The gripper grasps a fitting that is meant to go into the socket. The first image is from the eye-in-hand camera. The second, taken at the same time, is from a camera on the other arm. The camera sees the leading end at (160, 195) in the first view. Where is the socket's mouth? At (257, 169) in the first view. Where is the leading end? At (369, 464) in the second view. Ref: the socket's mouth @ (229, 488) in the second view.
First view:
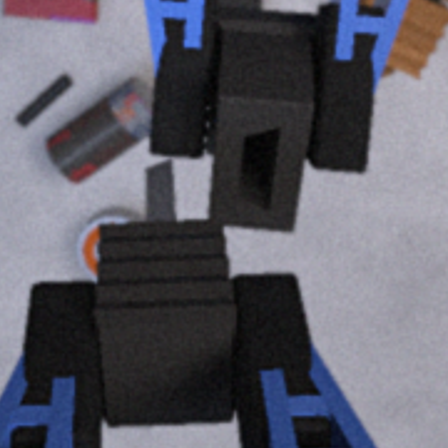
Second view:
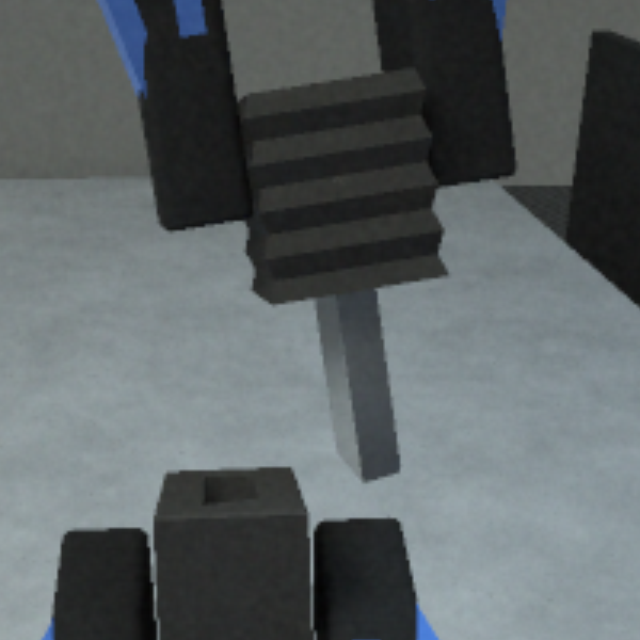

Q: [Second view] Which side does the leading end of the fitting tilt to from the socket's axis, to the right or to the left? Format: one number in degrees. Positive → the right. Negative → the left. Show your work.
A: Leading end at (369, 464)
30 mm back along its center line: (330, 190)
If it were straight, that would be at (361, 187)
The difference has a component of 31.4 px to the left
At about 9.46 px/mm, that's 31.4 / 9.46 = 3.3 mm
Its back end leans asin(3.3 / 30) = 6° that way, so its leading end points to the right
Final answer: 6
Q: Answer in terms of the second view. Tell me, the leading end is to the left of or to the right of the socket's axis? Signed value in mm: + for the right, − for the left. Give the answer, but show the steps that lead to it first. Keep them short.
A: Leading end at (369, 464), socket at (229, 488)
Gap along the axis ≈ 0.8 mm
Pushed straight in, it lands at (369, 472)
Its miss has a component of 140.6 px to the right
Scale that way ≈ 9.38 px/mm
Offset = 140.6 / 9.38 = 15.0 mm
Final answer: 15.0
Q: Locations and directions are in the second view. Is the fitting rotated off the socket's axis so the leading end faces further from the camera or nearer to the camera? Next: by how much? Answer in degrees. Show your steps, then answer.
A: If it were straight, the fitting would be seen about 81° from end-on
It's seen about 76° from end-on
Its back end leans 81 - 76 = 5° nearer to the camera, so its leading end points further from the camera
Final answer: further, 5 deg
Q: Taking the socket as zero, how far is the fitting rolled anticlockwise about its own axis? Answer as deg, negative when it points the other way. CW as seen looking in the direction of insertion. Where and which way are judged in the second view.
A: 5
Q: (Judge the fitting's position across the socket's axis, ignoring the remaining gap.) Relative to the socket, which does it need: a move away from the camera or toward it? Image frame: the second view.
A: toward
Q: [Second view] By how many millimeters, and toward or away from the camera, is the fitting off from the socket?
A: 7.5 mm away from the camera.
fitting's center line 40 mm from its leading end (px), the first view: (167, 373)
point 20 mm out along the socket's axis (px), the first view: (256, 252)
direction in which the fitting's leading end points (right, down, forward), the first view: [0.00, -0.51, 0.86]
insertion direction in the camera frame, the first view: [0.11, -0.57, 0.82]
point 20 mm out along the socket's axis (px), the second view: (221, 296)
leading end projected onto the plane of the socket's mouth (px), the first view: (160, 192)
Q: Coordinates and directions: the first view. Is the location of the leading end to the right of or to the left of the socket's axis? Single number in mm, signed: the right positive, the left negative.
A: -15.4
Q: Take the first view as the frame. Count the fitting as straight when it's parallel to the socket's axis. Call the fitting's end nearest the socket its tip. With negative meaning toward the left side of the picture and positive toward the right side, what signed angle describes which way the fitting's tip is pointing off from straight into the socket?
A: -7°
